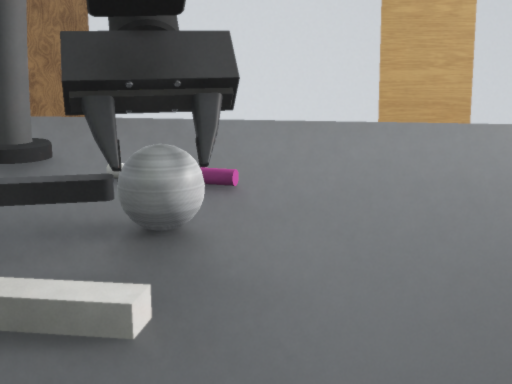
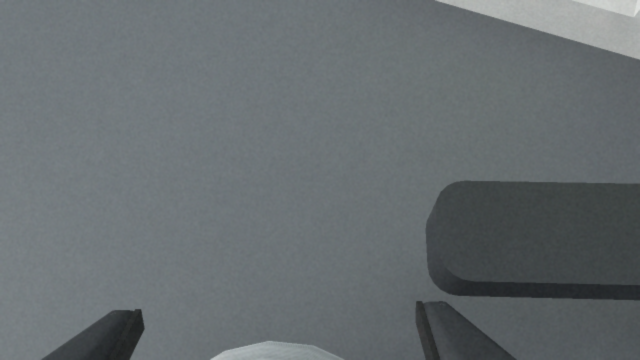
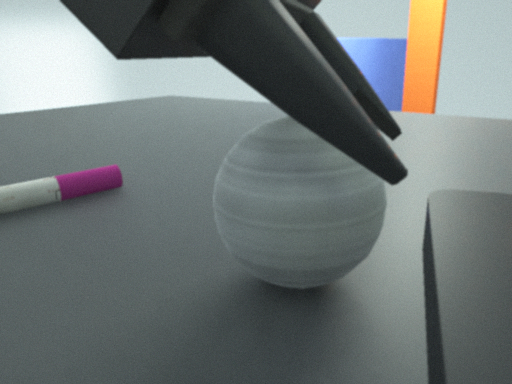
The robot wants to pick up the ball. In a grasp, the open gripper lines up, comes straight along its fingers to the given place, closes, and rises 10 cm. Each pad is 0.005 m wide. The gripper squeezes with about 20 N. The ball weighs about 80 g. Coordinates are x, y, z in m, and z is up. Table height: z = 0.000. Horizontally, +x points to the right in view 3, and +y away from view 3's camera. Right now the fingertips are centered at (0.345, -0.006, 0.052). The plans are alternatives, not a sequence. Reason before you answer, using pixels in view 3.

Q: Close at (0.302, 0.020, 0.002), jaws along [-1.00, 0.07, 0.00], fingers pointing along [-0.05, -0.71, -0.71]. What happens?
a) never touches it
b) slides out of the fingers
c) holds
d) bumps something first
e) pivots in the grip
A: Open fingertips: (208, 254) and (331, 254)
Their height above the table: 0.002 m
Way in: a finger hits the ball at (329, 209).
Answer: d

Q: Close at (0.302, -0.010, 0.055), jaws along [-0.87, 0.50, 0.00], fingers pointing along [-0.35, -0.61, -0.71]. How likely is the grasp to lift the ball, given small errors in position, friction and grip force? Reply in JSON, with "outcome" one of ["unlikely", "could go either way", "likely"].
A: Open fingertips: (202, 145) and (351, 159)
Their height above the table: 0.055 m
Way in: clear.
The fingers overlap it by 0.012 m from their tips.
They meet a corner or a slope.
That's too steep for friction to hold.
Answer: {"outcome": "unlikely"}
